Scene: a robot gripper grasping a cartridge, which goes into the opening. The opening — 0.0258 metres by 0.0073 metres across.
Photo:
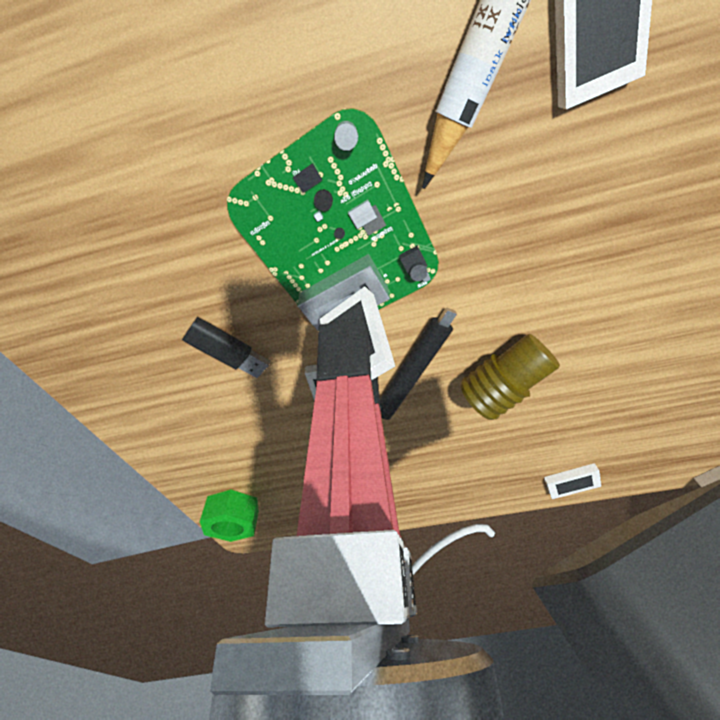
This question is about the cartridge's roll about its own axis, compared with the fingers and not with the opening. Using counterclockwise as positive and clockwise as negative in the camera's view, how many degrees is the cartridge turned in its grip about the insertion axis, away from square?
+27°

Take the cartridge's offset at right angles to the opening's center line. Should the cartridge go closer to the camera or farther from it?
Farther

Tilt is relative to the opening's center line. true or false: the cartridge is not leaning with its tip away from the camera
true

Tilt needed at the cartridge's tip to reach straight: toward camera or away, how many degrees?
Away, 15°

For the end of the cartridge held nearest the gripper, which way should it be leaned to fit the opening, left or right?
left

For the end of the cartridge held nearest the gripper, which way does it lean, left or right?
right

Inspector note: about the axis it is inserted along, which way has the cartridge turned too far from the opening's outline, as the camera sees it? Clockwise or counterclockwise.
counterclockwise

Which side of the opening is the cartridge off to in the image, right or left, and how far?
Right, 1.1 mm

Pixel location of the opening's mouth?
(343, 303)

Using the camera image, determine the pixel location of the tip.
(346, 306)

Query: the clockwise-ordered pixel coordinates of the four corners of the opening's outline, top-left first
(314, 310), (365, 282), (373, 295), (323, 321)

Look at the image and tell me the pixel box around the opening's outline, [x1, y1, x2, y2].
[314, 282, 373, 321]

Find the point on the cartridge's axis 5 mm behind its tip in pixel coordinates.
(348, 315)

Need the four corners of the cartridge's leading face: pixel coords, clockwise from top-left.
(319, 318), (364, 286), (373, 294), (329, 325)

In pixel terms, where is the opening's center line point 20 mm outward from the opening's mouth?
(343, 328)

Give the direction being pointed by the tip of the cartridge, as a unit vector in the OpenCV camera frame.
[-0.19, -0.80, 0.57]

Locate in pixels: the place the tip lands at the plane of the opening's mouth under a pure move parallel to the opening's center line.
(346, 299)

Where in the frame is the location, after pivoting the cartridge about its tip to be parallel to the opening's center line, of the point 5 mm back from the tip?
(346, 313)

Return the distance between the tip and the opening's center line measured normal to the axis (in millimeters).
2.0 mm
